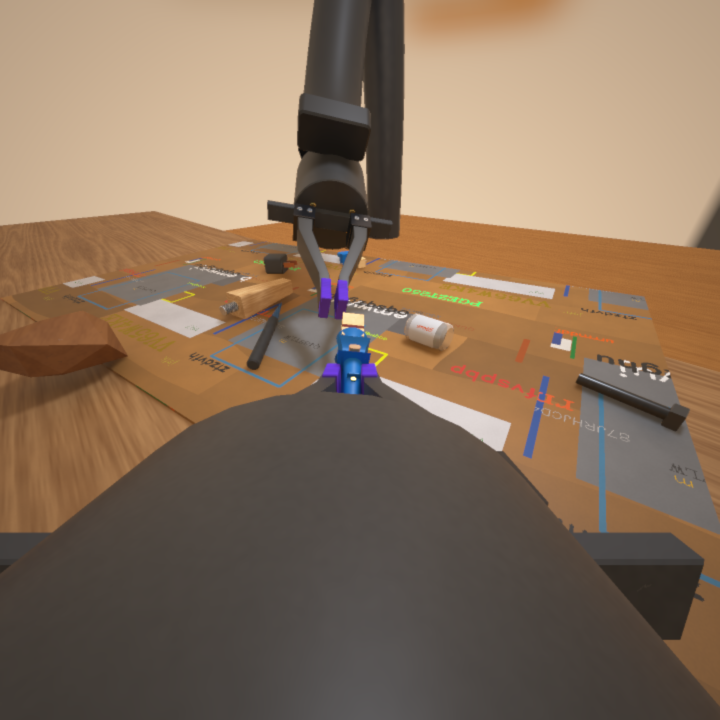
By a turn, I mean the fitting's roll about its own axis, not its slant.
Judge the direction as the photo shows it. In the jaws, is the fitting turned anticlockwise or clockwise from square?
Clockwise
